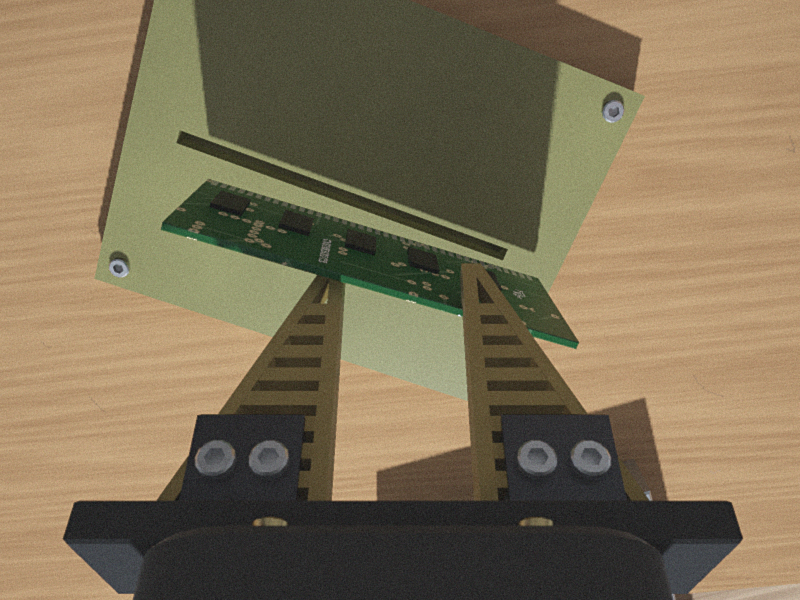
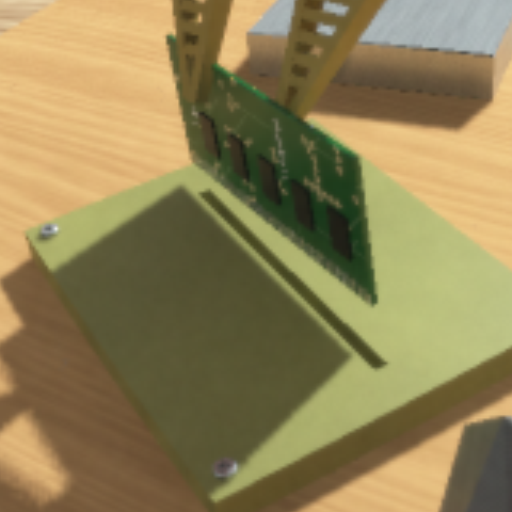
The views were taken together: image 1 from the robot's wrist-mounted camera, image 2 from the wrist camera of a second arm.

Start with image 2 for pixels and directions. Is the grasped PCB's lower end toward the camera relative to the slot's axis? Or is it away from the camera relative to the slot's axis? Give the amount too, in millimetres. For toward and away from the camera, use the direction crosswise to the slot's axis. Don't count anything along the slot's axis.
Away, 10 mm

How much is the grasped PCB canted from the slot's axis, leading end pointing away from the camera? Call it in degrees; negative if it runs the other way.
-1

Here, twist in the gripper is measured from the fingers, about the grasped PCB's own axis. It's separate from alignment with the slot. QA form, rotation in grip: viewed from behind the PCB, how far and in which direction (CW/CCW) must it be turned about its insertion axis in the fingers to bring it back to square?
18° CCW

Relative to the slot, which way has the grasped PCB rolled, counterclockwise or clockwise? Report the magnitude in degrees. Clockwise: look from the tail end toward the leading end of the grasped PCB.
Counterclockwise, 2°

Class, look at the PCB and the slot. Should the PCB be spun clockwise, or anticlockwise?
clockwise
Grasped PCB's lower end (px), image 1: (378, 233)
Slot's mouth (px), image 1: (347, 197)
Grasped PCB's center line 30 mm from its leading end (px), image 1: (379, 276)
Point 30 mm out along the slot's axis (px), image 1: (336, 236)
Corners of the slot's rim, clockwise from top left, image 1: (181, 130), (506, 248), (501, 260), (177, 143)
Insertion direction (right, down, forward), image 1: [0.00, -0.39, 0.92]
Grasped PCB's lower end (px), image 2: (273, 225)
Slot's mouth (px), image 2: (282, 269)
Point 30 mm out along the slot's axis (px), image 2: (267, 160)
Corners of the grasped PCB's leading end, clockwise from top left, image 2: (194, 164), (200, 161), (372, 299), (366, 303)
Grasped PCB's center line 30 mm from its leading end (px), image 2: (254, 114)
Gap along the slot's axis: 6 mm
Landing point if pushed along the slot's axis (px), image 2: (276, 244)
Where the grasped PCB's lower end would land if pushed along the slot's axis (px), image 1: (378, 226)

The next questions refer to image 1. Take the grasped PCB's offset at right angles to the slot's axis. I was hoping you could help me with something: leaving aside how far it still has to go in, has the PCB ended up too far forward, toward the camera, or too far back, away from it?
back
